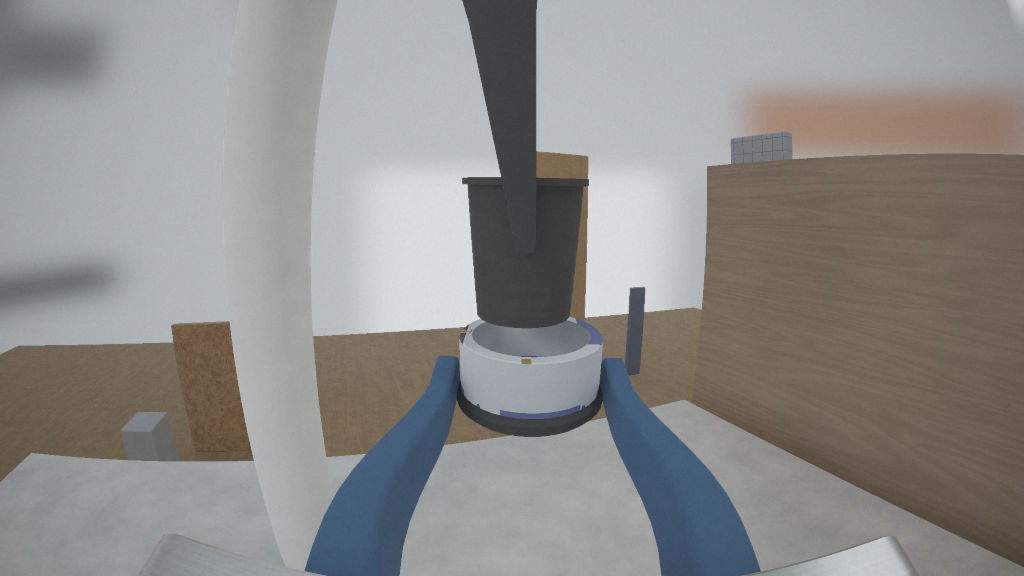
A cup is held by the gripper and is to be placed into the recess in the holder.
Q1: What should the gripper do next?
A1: It's lined up and straight, so push it straight in.
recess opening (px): (531, 333)
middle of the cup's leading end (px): (523, 312)
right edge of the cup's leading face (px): (569, 313)
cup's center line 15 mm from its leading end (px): (524, 265)
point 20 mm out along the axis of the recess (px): (532, 271)
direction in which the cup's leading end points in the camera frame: [-0.01, 0.97, 0.25]
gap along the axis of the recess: 0.007 m
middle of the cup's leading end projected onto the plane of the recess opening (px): (523, 333)
